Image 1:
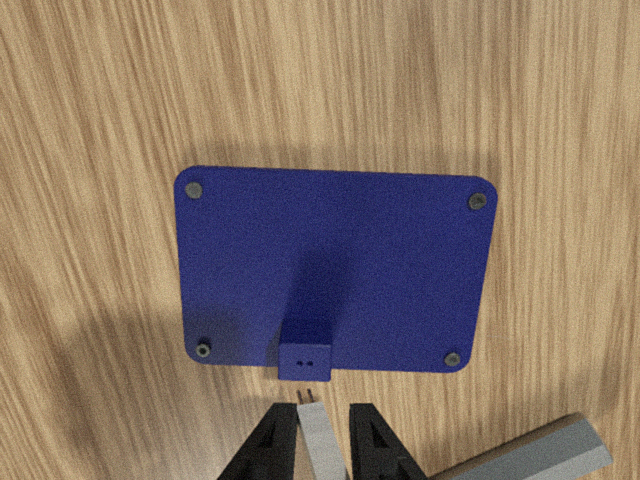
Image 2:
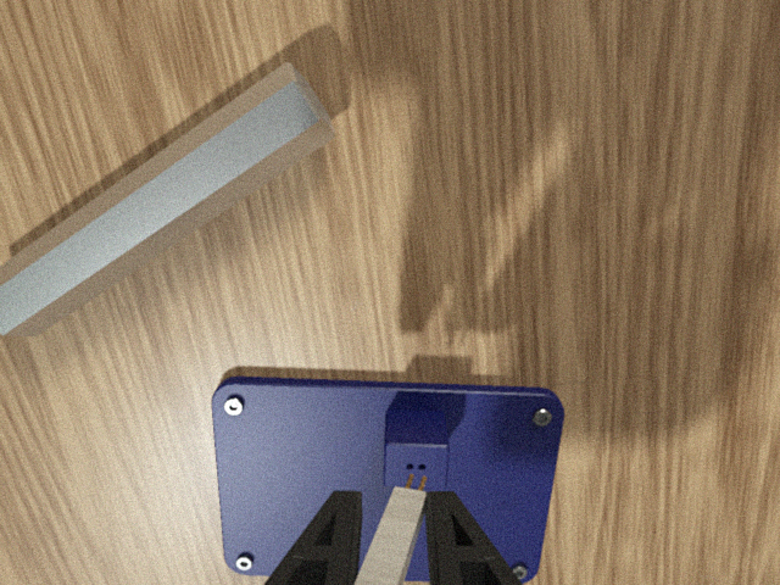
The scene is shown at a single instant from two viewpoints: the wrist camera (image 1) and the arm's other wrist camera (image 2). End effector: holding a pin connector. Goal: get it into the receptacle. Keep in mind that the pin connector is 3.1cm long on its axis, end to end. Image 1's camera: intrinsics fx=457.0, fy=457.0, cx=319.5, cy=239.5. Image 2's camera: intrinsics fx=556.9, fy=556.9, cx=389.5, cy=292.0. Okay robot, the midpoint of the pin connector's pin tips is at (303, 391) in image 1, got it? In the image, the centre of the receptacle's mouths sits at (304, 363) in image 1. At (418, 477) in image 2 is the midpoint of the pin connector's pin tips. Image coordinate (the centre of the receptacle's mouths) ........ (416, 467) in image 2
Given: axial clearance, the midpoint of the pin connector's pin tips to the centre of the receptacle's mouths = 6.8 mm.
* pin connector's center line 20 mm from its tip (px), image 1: (324, 457)
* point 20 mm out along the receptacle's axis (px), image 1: (301, 420)
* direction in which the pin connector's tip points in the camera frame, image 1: [-0.24, -0.37, 0.90]
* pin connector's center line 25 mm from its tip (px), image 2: (383, 573)
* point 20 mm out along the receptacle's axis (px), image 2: (420, 540)
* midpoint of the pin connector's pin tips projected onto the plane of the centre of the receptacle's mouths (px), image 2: (416, 455)
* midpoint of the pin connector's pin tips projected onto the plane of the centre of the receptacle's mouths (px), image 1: (304, 373)
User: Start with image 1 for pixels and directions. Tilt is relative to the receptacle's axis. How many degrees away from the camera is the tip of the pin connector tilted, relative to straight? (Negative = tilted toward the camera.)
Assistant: -2°
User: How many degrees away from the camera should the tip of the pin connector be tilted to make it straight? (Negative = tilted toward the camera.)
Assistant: 2°
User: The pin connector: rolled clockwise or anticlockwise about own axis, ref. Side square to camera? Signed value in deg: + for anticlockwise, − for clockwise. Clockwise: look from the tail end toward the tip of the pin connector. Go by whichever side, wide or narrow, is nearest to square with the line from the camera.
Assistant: -13
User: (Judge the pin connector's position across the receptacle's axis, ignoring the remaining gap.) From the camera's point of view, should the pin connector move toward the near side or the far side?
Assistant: Toward the near side.
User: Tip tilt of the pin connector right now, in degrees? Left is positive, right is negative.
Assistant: +15°
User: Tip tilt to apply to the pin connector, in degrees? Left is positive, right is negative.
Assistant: -15°
